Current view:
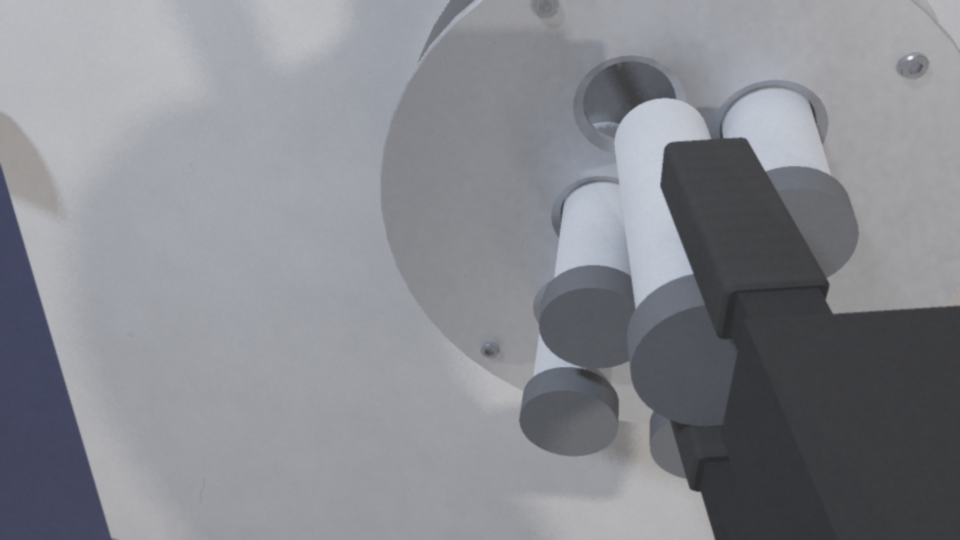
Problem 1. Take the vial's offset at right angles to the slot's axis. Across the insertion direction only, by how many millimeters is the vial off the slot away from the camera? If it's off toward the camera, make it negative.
+1 mm
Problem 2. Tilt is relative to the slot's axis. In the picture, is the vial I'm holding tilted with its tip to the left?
Yes
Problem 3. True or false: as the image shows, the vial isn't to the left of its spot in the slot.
True
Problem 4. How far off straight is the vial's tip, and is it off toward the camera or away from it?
4°, away from the camera
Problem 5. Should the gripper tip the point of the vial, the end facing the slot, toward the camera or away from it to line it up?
Toward the camera
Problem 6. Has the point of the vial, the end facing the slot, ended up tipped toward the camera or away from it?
Away from it
